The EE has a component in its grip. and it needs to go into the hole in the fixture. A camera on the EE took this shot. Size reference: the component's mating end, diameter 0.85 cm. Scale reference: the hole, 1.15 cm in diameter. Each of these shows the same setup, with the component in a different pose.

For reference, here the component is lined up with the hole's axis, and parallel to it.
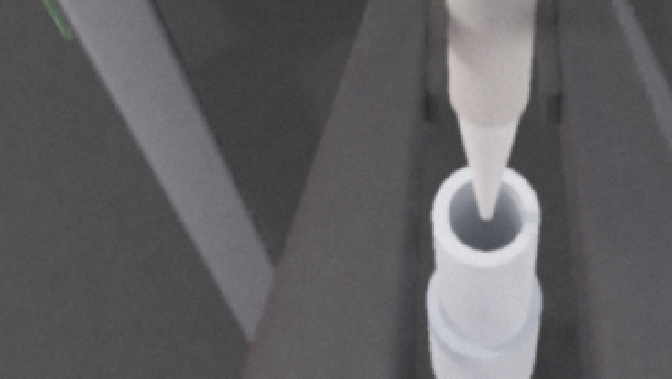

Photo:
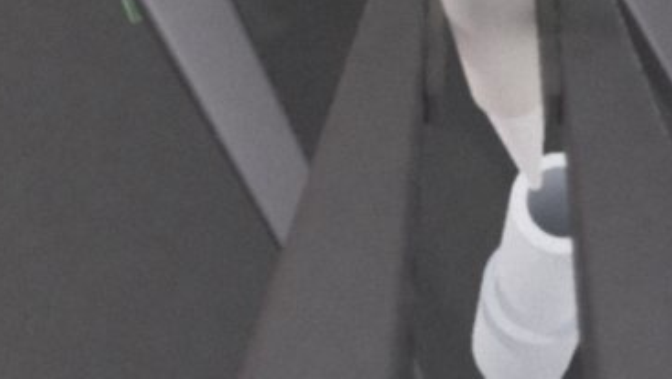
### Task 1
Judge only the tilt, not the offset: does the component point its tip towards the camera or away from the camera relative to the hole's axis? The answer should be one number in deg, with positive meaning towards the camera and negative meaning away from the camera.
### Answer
-6
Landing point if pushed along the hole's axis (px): [531, 197]
